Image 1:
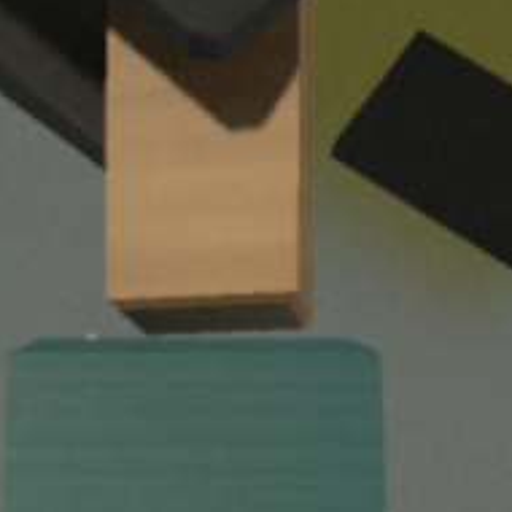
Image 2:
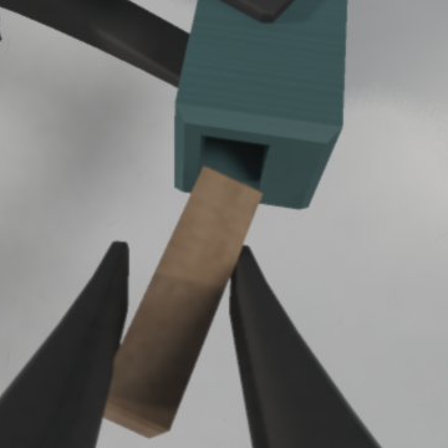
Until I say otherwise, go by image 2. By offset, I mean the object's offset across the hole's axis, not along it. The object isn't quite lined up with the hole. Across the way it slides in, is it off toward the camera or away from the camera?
away
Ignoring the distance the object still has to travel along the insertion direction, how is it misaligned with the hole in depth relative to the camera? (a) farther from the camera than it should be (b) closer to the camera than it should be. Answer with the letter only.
a
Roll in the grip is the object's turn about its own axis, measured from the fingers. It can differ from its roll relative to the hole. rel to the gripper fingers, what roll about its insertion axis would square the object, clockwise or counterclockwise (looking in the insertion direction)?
counterclockwise
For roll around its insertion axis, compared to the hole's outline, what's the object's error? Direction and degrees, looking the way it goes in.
Clockwise 11°
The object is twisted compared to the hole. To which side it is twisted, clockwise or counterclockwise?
Clockwise
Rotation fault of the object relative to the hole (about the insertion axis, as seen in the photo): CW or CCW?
CW
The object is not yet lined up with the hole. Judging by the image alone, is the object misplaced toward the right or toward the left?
Toward the left
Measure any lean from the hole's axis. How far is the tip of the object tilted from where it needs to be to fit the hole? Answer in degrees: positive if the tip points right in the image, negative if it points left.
+13°
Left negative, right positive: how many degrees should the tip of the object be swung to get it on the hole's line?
-13°
